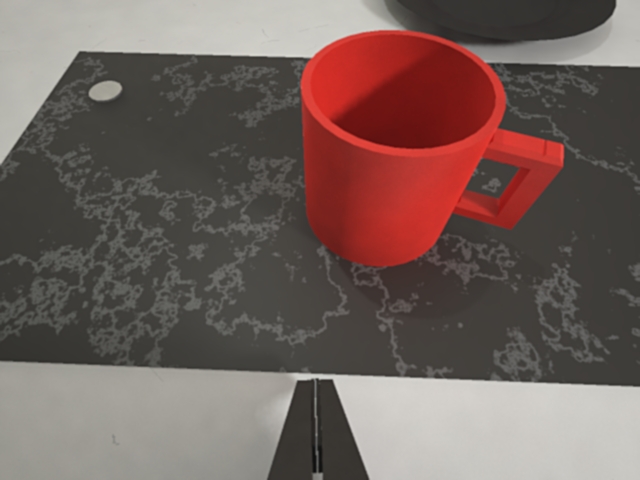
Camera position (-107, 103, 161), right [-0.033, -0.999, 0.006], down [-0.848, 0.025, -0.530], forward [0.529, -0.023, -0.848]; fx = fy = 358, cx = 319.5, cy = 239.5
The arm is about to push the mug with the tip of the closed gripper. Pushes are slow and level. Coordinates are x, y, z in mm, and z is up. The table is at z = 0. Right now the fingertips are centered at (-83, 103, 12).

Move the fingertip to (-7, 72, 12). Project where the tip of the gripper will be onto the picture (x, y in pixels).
(374, 227)

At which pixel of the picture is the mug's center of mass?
(395, 168)

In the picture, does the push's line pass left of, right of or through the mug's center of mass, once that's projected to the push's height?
Through it

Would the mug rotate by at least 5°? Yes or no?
No

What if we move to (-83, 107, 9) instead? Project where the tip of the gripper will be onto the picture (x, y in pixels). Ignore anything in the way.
(305, 392)
